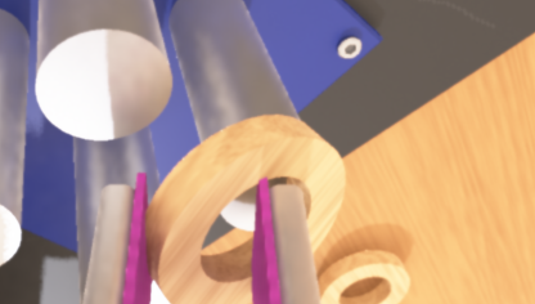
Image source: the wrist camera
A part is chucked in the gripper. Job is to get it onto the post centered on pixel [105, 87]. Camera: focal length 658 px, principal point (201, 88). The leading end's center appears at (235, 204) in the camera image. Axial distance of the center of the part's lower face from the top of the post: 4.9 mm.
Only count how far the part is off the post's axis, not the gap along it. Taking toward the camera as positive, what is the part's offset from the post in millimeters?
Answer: -17.4 mm
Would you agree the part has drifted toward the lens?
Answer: No
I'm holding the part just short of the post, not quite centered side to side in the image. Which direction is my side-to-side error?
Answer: Rightward.
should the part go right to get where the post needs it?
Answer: no
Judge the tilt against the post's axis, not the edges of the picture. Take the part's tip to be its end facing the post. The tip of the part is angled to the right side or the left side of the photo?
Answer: It is angled to the left side.
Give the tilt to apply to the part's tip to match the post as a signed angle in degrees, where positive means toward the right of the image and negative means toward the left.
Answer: +20°
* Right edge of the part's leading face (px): (320, 157)
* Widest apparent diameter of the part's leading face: 216 px
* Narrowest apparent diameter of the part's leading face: 127 px
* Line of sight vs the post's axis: 36°
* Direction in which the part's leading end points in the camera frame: [-0.51, -0.50, 0.70]
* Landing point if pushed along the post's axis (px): (226, 176)
